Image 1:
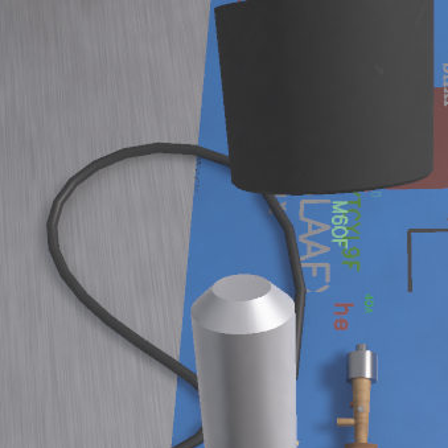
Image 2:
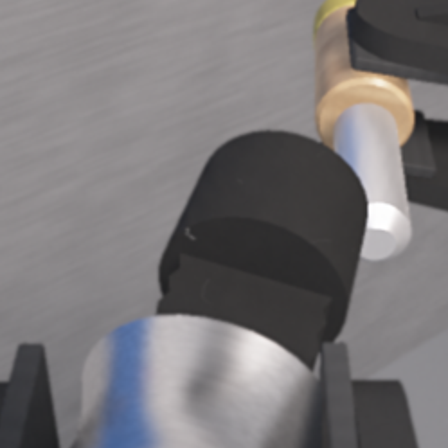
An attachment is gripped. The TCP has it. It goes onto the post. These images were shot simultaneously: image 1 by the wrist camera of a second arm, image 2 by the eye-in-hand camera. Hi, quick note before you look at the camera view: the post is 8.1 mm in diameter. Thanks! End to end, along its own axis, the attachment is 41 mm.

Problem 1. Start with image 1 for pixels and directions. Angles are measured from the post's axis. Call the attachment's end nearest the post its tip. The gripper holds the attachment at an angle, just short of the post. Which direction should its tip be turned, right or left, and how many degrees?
Left, 3 degrees
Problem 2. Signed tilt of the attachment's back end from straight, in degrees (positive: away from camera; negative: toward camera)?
+10°
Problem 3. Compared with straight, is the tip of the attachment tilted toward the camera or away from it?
The tip is tilted 10° toward the camera.
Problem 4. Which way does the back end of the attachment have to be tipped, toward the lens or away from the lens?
Toward the lens
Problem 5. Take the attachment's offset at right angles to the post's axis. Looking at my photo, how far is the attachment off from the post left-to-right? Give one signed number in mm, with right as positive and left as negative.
+7 mm
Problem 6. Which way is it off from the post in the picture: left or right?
Right
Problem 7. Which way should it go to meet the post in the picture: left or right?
Left
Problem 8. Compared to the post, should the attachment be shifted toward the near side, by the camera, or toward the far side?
Toward the near side, 11 mm.
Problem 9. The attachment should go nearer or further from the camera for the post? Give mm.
Nearer, 11 mm.
